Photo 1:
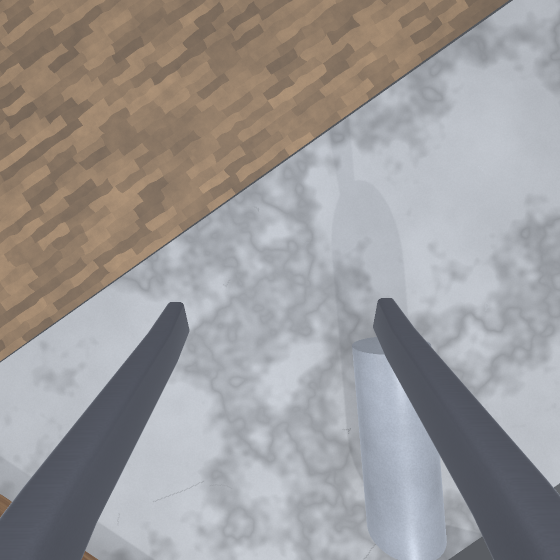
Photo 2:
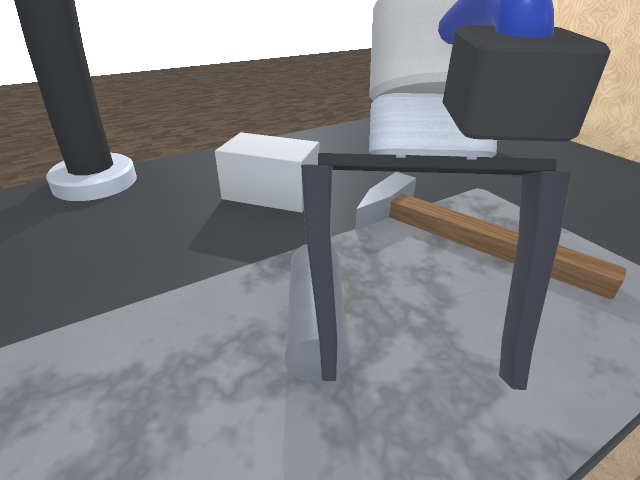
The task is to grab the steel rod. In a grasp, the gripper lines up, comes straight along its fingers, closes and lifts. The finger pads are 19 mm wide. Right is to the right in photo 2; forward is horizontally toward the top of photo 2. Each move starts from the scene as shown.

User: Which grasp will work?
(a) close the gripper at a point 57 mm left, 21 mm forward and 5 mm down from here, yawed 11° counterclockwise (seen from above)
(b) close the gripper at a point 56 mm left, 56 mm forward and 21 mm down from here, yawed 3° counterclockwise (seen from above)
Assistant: (b)

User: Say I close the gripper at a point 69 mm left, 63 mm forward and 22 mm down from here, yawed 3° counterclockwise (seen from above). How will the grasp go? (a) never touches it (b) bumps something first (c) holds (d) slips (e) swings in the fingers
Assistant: c

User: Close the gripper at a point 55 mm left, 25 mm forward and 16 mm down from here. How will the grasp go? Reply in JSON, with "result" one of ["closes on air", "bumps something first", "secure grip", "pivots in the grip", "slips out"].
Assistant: {"result": "pivots in the grip"}

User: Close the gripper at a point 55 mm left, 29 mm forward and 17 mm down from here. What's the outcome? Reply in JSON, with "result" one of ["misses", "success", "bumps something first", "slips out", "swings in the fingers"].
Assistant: {"result": "swings in the fingers"}

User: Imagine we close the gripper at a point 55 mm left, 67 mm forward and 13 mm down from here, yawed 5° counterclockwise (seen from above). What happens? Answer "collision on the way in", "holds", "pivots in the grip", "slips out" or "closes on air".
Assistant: holds

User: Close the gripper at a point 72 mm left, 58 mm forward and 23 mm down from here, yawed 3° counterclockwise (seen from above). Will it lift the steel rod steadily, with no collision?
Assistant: Yes.
